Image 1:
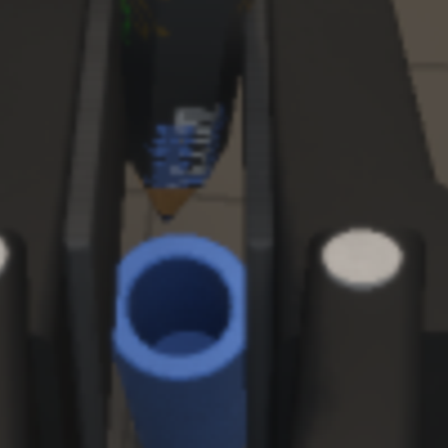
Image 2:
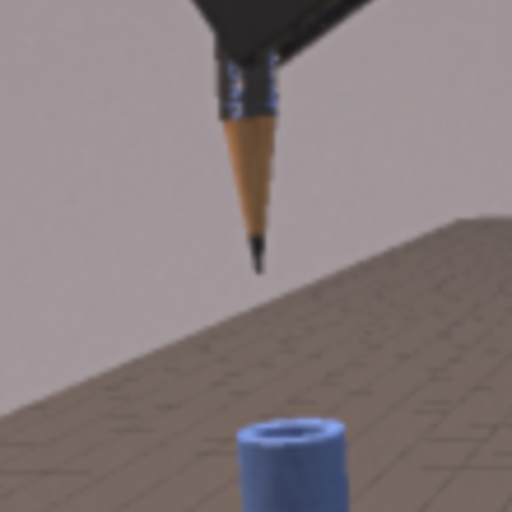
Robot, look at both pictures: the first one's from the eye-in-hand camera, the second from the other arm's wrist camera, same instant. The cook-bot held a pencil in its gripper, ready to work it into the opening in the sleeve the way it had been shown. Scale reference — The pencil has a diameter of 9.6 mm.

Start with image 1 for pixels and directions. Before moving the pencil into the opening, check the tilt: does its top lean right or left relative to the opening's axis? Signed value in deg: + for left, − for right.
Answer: -4
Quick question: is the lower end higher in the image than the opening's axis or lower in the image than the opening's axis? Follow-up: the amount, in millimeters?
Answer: 3 mm higher
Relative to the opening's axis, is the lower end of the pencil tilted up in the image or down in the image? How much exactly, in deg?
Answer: 0°
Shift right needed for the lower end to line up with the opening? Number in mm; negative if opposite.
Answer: 1
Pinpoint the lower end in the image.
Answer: [165, 218]
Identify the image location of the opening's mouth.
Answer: [179, 305]
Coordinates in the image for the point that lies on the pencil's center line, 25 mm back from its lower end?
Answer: [174, 136]
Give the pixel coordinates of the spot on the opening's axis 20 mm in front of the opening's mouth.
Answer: [173, 258]
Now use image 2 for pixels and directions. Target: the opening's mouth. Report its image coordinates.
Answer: [290, 429]
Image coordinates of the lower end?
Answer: [259, 273]
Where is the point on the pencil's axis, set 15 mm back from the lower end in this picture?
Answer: [252, 173]
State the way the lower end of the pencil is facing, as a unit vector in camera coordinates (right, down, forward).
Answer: [0.06, 0.98, 0.19]
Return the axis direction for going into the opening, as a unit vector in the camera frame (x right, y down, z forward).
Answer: [0.07, 0.96, 0.25]
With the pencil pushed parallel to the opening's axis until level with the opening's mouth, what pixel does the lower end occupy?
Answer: [270, 431]
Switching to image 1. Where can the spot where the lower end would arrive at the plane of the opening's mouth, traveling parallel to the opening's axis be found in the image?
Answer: [173, 280]
